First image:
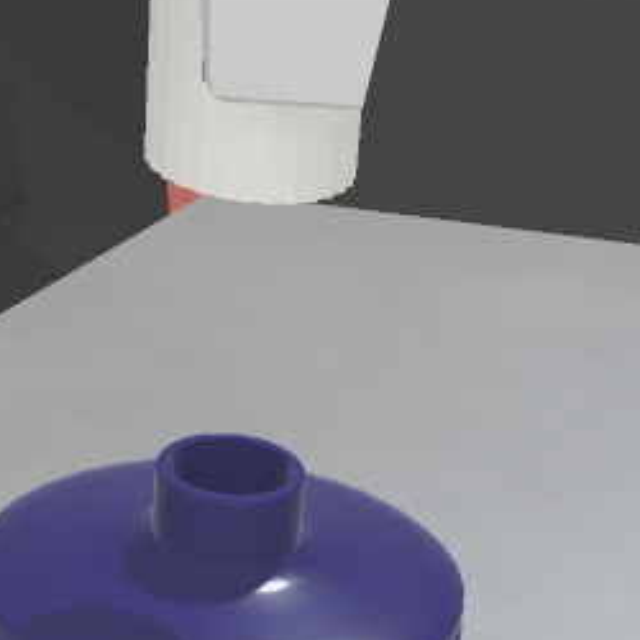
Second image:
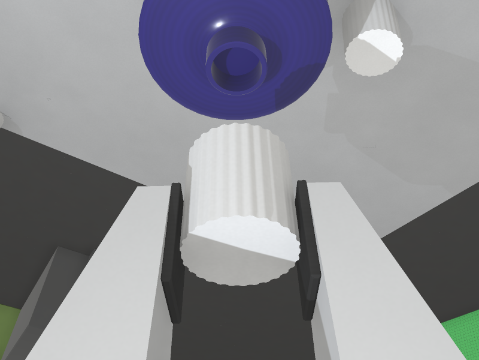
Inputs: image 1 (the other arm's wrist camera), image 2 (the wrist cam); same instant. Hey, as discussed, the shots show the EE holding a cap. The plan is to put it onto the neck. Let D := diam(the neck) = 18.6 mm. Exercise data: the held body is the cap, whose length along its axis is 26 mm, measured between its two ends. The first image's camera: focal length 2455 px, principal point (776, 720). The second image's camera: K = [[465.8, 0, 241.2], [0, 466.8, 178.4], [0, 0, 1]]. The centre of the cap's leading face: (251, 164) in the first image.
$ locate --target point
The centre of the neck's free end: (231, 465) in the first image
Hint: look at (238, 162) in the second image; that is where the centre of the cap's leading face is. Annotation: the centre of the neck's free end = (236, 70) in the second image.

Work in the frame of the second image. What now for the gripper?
It's lined up and straight, so guide it straight on.
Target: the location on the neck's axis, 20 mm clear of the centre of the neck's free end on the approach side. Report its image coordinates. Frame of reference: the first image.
(241, 319)
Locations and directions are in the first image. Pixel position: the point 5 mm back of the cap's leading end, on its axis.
(253, 123)
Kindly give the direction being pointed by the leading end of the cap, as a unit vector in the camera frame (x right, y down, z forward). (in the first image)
[-0.17, 0.84, 0.52]
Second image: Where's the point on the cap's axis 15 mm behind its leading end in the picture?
(239, 210)
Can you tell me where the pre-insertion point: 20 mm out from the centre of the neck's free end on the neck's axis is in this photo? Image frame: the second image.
(237, 111)
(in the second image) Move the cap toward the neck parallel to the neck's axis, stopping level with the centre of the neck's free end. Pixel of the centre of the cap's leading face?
(236, 70)
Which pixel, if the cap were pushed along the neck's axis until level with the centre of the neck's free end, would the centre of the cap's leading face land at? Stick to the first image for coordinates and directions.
(230, 465)
